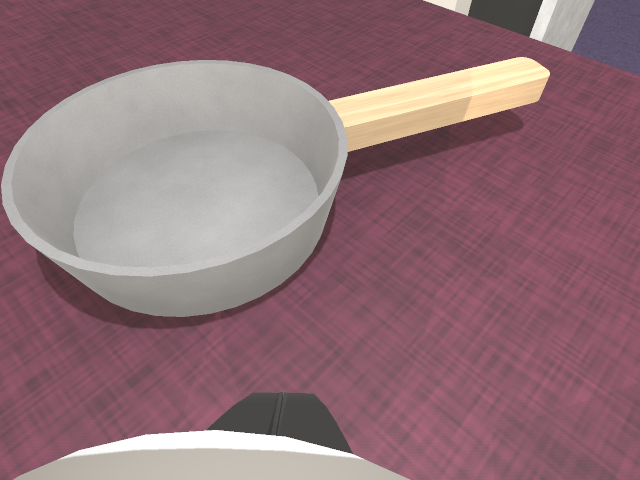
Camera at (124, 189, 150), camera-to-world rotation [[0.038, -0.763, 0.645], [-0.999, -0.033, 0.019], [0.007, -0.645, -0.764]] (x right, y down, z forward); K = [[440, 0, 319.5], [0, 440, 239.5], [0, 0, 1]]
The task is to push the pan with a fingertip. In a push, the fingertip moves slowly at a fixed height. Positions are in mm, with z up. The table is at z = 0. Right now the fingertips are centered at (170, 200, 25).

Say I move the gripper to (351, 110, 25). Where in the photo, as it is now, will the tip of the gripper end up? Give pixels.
(477, 74)

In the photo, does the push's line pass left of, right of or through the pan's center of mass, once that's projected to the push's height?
Right of it

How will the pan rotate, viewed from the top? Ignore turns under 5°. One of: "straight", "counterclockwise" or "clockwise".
counterclockwise

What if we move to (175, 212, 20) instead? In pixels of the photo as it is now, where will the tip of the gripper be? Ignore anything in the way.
(243, 387)

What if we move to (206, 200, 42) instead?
(291, 262)

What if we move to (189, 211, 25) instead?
(253, 336)
